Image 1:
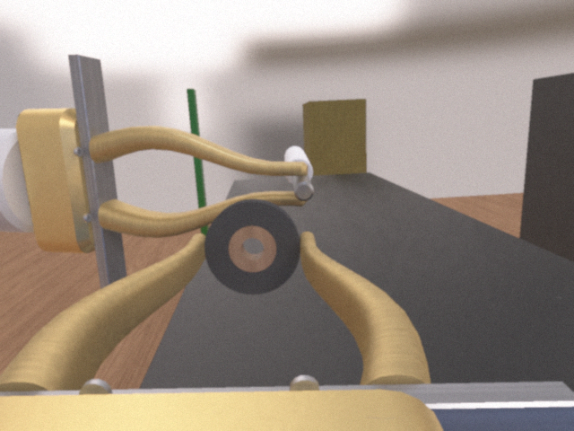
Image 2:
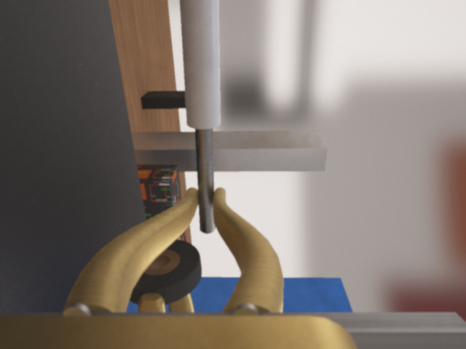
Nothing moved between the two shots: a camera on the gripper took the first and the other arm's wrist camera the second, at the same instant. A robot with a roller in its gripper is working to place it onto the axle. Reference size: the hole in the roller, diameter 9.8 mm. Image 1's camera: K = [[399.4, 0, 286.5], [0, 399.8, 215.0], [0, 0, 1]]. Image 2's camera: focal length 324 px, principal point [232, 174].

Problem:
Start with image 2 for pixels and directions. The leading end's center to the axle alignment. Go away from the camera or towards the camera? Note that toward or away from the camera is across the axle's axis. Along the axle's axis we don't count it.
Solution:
away
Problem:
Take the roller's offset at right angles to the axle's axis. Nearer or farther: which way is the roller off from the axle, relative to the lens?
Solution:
Nearer
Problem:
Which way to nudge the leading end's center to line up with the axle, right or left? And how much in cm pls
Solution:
right, 2.62 cm
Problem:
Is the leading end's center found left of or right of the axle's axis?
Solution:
left
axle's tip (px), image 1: [304, 191]
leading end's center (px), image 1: [254, 243]
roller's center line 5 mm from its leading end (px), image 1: [253, 246]
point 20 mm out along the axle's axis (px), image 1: [306, 201]
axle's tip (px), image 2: [207, 230]
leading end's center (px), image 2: [160, 261]
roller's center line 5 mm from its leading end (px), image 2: [161, 269]
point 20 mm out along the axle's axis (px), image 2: [208, 259]
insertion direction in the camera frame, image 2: [0.00, -0.92, -0.40]
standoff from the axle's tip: 0.36 cm
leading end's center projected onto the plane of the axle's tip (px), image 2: [159, 255]
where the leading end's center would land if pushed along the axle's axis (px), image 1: [254, 241]
